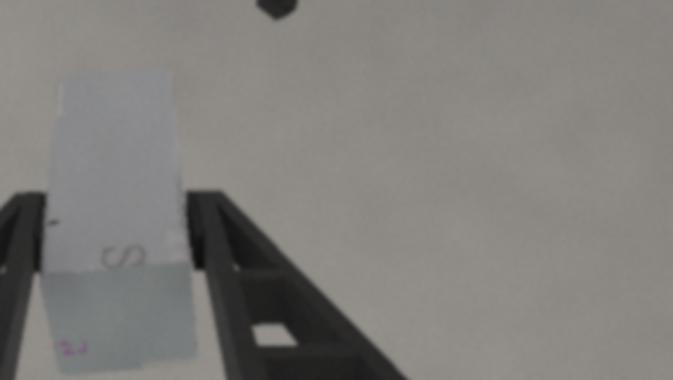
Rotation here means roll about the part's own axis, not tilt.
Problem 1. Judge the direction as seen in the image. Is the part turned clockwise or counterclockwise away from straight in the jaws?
counterclockwise
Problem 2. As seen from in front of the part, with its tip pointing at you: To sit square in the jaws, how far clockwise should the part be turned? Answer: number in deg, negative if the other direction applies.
-6
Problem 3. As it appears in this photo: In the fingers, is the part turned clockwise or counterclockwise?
counterclockwise
